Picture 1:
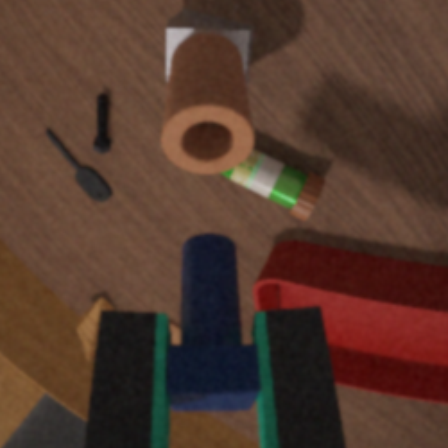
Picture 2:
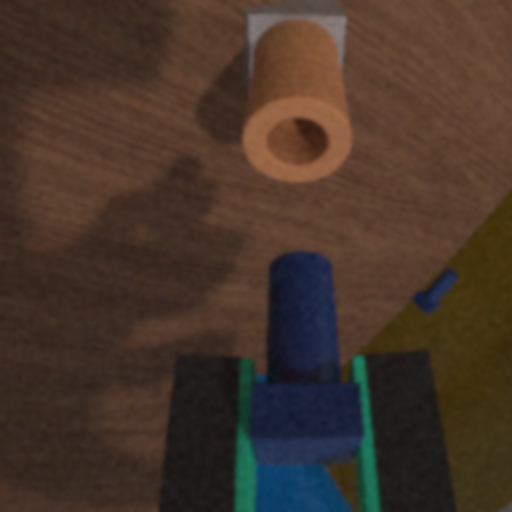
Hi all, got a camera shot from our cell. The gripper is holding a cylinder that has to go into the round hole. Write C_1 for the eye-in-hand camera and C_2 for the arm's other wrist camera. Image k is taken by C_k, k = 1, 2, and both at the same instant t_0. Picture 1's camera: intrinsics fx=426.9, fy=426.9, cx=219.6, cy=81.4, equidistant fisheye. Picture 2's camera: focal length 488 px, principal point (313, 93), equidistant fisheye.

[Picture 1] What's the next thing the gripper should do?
It's lined up and straight, so guide it straight in.
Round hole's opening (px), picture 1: (208, 142)
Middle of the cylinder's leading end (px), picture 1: (209, 248)
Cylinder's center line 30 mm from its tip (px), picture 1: (212, 375)
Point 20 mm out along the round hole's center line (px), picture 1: (209, 195)
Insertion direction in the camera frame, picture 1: [-0.03, -0.56, 0.83]
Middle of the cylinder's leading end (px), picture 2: (300, 270)
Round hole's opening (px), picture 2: (297, 143)
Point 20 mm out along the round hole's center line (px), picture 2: (298, 203)
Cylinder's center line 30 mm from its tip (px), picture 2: (304, 420)
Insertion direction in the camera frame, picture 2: [-0.03, -0.56, 0.83]
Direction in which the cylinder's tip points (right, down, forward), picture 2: [-0.04, -0.56, 0.83]
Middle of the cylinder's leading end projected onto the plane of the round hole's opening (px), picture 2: (298, 146)
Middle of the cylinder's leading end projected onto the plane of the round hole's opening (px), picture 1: (207, 140)
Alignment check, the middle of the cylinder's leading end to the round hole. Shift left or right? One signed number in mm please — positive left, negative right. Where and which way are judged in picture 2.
0.2
